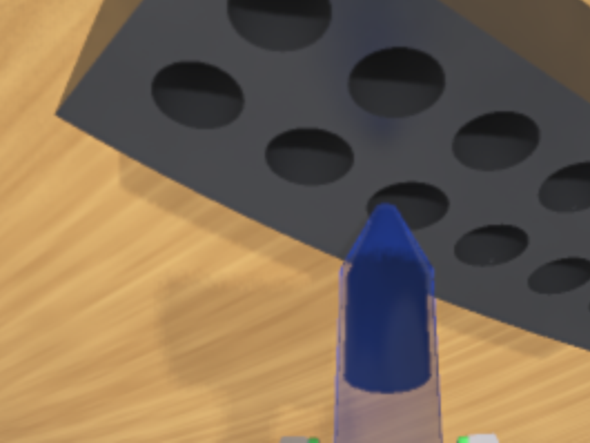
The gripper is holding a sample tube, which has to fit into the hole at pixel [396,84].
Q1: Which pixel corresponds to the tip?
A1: (385, 210)
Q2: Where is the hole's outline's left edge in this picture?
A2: (348, 86)
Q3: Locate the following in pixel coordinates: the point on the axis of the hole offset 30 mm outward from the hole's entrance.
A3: (408, 245)
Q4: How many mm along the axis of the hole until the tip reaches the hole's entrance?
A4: 8.1 mm
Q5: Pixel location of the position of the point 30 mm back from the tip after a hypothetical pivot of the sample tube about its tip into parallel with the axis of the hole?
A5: (393, 373)
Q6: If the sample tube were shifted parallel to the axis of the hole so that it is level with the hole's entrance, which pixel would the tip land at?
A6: (383, 173)
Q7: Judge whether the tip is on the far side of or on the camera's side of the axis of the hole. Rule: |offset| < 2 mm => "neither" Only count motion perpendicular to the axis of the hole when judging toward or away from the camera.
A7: far side
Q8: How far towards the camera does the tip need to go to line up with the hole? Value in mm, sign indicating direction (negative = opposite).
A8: +21.1
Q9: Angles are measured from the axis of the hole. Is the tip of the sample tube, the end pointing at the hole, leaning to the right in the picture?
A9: Yes
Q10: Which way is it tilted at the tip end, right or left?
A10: right
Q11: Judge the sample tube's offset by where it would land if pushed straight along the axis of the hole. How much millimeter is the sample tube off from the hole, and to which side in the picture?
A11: 3.0 mm to the left
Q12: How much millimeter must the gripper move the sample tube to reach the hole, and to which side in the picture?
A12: 3.0 mm to the right
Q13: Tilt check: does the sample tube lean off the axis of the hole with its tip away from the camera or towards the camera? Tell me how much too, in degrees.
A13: away, 1 degree
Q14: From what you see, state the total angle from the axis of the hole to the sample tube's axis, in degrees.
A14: 2 degrees
